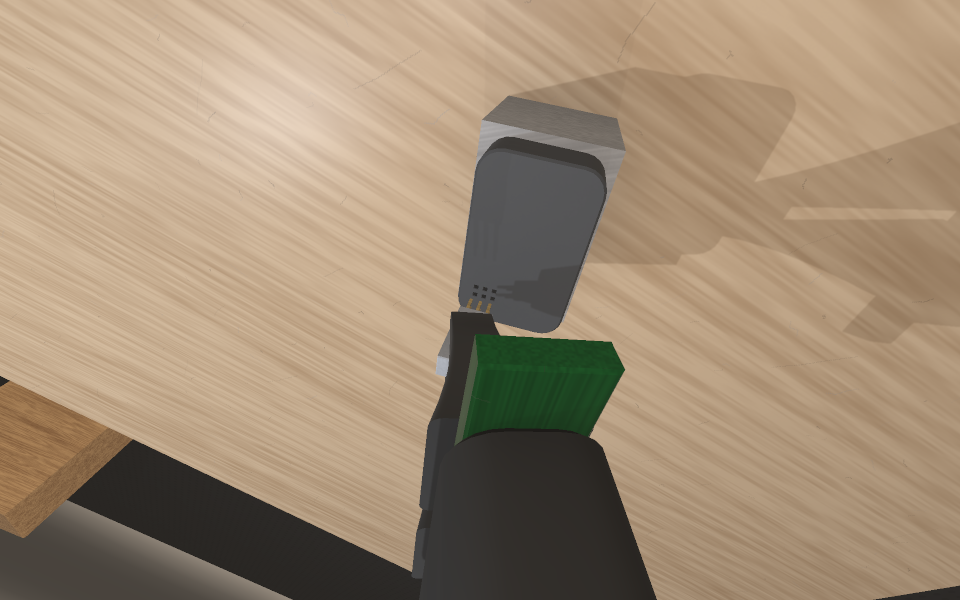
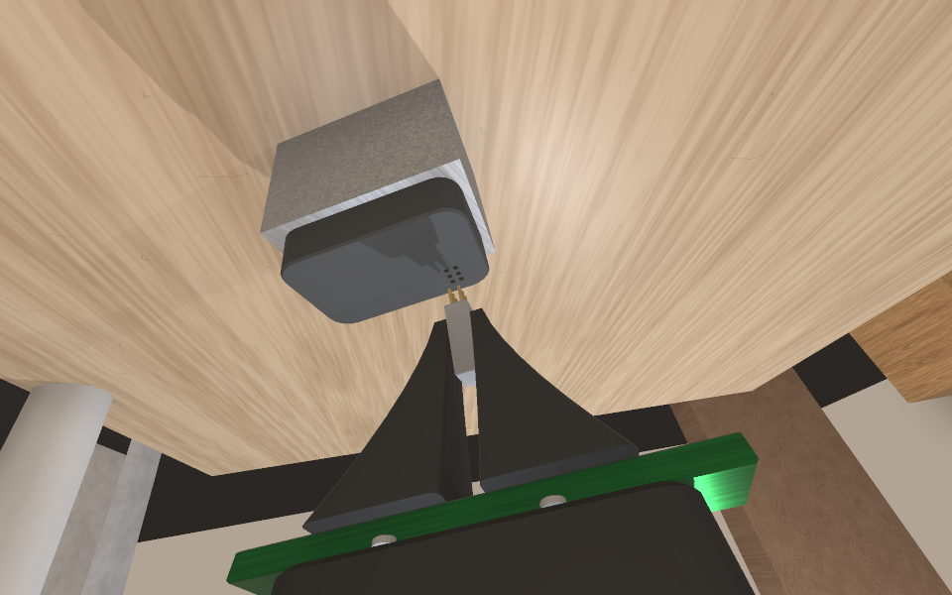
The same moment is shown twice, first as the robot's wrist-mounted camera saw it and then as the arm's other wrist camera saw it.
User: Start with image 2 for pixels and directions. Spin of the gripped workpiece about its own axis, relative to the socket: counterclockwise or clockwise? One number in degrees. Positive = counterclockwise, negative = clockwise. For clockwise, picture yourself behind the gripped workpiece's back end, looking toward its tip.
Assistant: 0
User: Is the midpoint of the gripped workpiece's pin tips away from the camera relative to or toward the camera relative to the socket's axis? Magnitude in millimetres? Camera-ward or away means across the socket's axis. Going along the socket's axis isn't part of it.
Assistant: Toward, 0.1 mm
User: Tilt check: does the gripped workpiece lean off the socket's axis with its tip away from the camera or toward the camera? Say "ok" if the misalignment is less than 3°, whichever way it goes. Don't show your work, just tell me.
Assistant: ok
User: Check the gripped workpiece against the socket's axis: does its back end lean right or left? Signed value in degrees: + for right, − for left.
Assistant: 0
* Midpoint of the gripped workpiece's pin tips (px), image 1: (479, 306)
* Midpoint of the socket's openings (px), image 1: (484, 293)
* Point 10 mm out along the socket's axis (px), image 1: (478, 308)
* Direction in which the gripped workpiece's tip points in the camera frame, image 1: [0.22, -0.58, 0.79]
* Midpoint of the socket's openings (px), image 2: (454, 275)
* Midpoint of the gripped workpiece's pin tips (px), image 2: (457, 293)
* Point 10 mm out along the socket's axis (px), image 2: (458, 296)
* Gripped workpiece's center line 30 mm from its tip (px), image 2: (471, 369)
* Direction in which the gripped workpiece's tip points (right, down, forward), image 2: [-0.18, -0.81, 0.56]
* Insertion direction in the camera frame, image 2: [-0.18, -0.81, 0.56]
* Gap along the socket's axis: 8.5 mm
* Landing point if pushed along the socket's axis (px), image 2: (453, 274)
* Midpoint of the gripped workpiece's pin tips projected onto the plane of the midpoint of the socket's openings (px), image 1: (484, 293)
